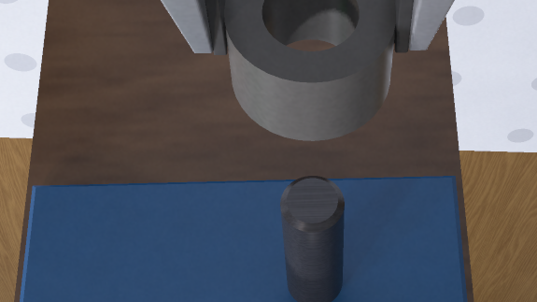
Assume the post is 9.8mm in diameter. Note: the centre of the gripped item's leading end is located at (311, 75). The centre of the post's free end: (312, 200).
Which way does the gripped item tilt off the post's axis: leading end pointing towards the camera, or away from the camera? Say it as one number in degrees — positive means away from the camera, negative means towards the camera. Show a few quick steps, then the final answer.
Leading end at (311, 75)
10 mm back along its center line: (310, 21)
If it were straight, that would be at (309, 22)
The difference has a component of 1.2 px away from the camera
At about 7.44 px/mm, that's 1.2 / 7.44 = 0.2 mm
Its tail end leans asin(0.2 / 10) = 1° that way, so its leading end points towards the camera
So: -1
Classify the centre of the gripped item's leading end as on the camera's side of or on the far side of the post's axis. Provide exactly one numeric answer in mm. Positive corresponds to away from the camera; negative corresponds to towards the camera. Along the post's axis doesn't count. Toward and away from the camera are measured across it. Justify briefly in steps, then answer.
Leading end at (311, 75), post at (312, 200)
Gap along the axis ≈ 40.8 mm
Pushed straight on, it lands at (315, 230)
Its miss has a component of 30.5 px towards the camera
Scale that way ≈ 5.88 px/mm
Offset = 30.5 / 5.88 = 5.2 mm
So: -5.2
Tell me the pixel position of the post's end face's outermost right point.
(337, 199)
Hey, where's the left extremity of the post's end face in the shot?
(286, 201)
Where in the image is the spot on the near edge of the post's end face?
(313, 223)
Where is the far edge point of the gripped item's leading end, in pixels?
(309, 12)
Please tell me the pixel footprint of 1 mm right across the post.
6.6
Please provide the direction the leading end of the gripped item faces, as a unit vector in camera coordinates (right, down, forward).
[-0.07, 0.48, 0.88]
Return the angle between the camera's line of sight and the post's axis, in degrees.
28
